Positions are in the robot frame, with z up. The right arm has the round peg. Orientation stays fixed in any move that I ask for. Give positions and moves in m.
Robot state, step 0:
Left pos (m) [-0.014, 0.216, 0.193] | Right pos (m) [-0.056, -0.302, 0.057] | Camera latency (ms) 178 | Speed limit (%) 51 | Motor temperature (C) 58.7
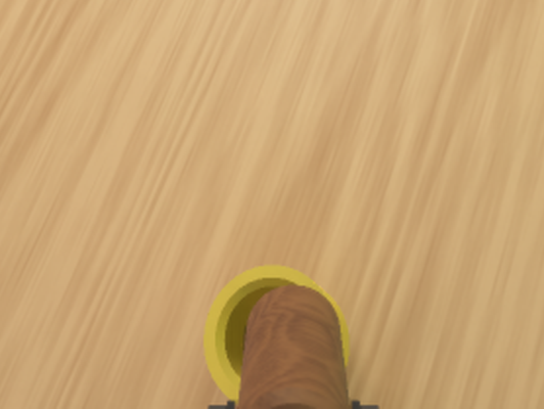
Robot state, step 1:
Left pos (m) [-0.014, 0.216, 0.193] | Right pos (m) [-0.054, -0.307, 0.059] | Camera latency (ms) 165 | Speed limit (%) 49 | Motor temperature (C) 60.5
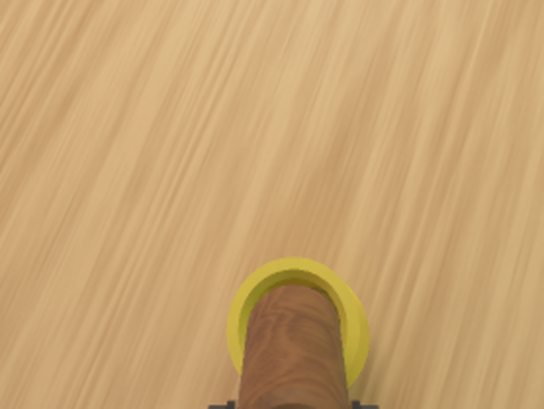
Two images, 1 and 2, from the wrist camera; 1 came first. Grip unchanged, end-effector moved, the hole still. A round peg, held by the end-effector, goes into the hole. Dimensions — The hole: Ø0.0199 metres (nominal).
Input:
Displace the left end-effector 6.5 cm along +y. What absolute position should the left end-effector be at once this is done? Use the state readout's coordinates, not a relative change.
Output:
[-0.014, 0.281, 0.193]
